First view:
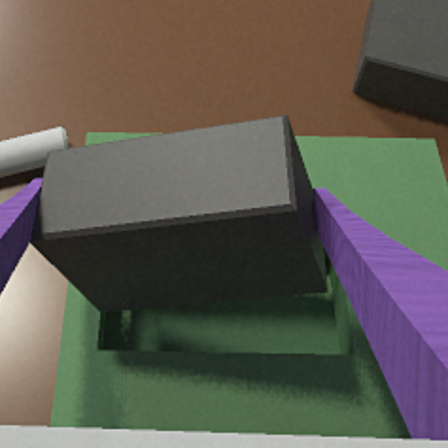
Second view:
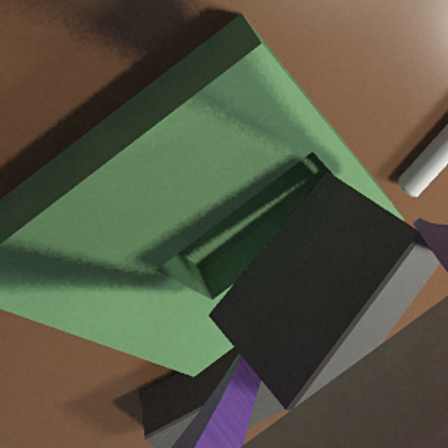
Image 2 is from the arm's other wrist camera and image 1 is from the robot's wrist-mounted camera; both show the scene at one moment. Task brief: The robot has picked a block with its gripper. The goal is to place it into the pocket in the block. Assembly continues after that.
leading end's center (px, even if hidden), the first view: [210, 259]
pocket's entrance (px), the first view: [224, 291]
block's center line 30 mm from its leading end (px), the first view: [163, 183]
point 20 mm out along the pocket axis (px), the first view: [231, 254]
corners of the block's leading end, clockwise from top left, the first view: [114, 232], [314, 209], [324, 290], [105, 309]
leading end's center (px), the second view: [285, 251]
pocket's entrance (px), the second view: [259, 230]
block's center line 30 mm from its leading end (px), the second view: [364, 321]
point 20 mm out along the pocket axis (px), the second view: [282, 287]
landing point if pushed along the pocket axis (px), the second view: [275, 228]
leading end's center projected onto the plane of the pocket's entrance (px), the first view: [208, 274]
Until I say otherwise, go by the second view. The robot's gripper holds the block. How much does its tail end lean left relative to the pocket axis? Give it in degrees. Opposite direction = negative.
-19
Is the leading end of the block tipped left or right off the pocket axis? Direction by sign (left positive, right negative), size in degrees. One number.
19
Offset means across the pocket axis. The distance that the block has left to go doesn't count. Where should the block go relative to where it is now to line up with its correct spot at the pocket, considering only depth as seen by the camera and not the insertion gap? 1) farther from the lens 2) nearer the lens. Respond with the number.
2
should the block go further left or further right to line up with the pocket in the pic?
further left
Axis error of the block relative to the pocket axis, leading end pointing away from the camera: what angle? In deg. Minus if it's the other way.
2
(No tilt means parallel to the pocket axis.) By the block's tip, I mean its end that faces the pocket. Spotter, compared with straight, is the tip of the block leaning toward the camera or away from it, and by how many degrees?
Away from the camera, 2°
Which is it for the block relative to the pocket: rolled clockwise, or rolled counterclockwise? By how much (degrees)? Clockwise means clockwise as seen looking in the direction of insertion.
clockwise, 1°
